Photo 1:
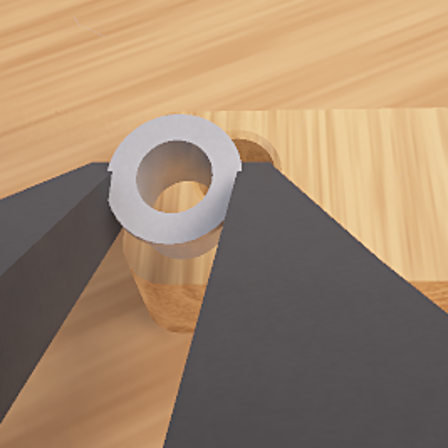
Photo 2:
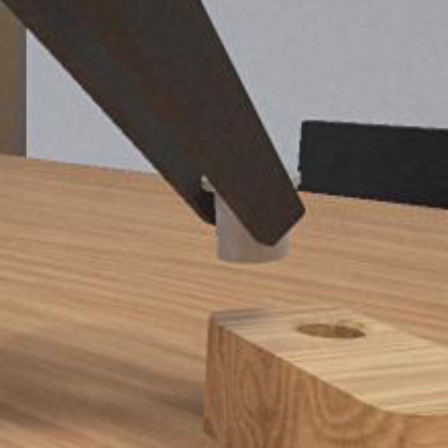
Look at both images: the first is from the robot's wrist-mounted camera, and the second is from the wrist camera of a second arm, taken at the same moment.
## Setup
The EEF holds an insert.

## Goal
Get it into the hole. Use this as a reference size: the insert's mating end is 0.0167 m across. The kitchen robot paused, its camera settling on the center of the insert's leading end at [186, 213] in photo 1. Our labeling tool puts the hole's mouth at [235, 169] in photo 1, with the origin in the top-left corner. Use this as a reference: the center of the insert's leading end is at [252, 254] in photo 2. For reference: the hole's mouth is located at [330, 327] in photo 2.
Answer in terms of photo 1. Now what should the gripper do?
Swing the insert's top 7° to the far side, pivoting on its bottom. Shift the insert 11 mm right and 16 mm to the far side. Then slide it straight in.
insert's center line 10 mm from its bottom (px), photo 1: [180, 194]
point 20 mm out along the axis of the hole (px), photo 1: [229, 120]
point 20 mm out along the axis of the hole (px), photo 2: [337, 245]
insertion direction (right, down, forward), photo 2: [-0.03, 0.96, 0.28]
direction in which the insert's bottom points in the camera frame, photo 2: [0.07, 0.94, 0.34]
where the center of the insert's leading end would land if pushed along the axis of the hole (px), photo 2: [247, 325]
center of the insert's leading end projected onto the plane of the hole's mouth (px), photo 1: [195, 251]
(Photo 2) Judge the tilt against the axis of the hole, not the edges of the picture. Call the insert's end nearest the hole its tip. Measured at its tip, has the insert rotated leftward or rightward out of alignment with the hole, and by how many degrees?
Rightward, 5°
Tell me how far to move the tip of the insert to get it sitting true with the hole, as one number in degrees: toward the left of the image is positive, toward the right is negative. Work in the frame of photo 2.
5°
